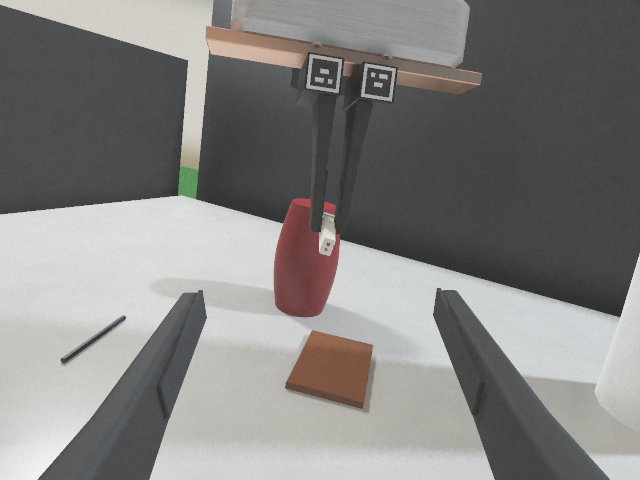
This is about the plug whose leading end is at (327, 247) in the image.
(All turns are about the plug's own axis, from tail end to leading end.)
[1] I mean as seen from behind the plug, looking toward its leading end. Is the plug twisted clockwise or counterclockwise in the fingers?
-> Counterclockwise
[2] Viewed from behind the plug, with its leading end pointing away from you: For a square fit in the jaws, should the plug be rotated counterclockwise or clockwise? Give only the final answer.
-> Clockwise
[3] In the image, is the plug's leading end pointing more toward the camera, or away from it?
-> Toward
